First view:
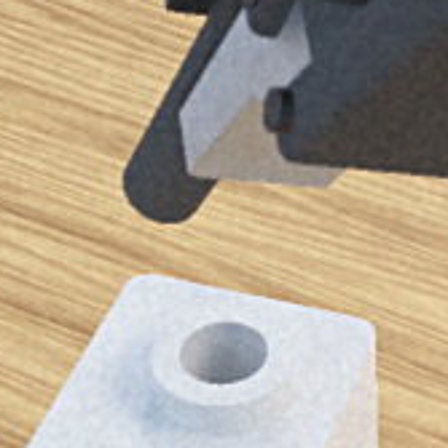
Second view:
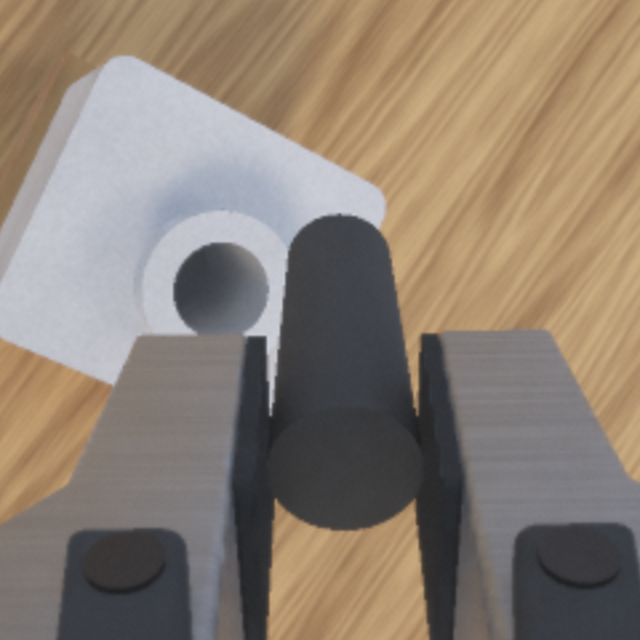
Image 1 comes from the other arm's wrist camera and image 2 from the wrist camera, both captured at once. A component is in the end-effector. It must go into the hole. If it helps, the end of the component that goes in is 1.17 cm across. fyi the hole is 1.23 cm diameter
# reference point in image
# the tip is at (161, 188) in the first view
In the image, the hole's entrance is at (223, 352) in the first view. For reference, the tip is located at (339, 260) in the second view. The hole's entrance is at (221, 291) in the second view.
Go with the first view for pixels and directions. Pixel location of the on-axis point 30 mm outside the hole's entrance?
(206, 185)
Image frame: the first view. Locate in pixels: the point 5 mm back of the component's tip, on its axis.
(174, 168)
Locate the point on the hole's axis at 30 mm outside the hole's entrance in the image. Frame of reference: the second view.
(292, 323)
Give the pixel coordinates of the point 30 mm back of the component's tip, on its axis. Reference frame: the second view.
(344, 432)
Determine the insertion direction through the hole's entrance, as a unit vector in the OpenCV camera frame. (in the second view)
[-0.32, -0.13, 0.94]
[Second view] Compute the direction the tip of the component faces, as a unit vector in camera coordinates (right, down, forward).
[0.00, -0.52, 0.86]
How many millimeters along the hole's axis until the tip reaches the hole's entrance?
25 mm
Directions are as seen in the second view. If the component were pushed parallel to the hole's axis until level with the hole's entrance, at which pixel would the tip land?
(273, 244)
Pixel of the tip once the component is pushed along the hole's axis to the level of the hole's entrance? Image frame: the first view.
(178, 323)
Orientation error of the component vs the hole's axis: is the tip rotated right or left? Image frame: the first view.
Left
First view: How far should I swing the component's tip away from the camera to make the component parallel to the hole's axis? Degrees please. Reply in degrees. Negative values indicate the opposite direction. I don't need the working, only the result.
-19
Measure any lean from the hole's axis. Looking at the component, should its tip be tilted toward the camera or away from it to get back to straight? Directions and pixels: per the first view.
toward
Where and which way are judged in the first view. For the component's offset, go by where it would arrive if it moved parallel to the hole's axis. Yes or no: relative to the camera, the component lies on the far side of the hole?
Yes
